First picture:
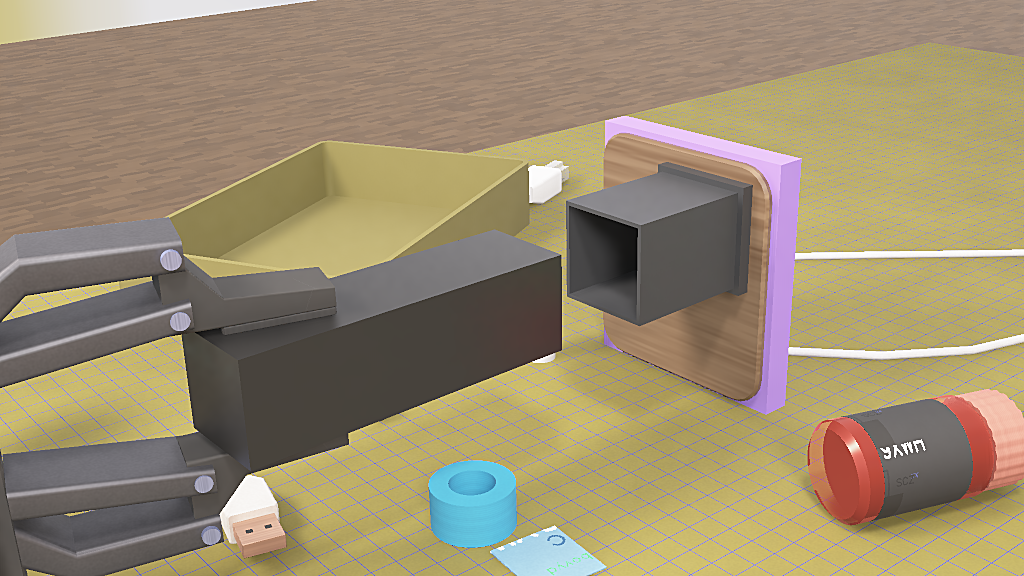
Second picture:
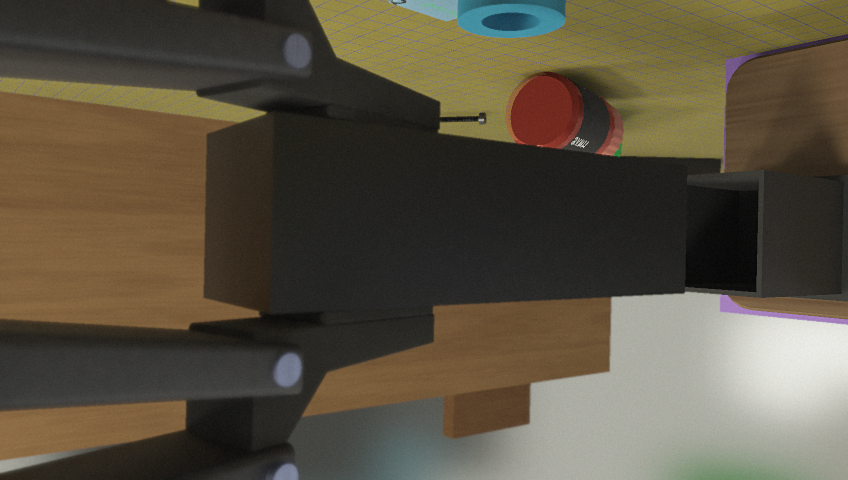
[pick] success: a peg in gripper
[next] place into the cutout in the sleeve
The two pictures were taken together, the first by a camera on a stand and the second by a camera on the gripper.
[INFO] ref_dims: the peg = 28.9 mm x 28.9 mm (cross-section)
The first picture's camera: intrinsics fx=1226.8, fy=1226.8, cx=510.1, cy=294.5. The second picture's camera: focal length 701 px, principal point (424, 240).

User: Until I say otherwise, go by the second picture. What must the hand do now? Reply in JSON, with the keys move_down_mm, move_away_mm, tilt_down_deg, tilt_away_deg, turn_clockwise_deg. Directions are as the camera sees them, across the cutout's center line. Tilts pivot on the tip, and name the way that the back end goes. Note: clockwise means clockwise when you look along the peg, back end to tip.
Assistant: {"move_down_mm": 0.1, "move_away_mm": 0.0, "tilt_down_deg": 0, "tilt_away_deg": 0, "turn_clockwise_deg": 0}
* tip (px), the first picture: (527, 289)
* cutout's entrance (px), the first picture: (602, 262)
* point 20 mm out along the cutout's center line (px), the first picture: (553, 279)
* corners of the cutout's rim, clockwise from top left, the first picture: (568, 205), (637, 228), (636, 321), (569, 293)
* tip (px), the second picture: (633, 229)
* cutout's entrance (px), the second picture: (704, 233)
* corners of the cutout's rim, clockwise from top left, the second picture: (658, 181), (759, 175), (756, 292), (656, 284)
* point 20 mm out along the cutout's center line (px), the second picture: (658, 231)
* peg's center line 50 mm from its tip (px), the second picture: (474, 223)
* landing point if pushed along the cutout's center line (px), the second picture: (704, 233)
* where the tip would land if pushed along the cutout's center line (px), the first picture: (602, 263)
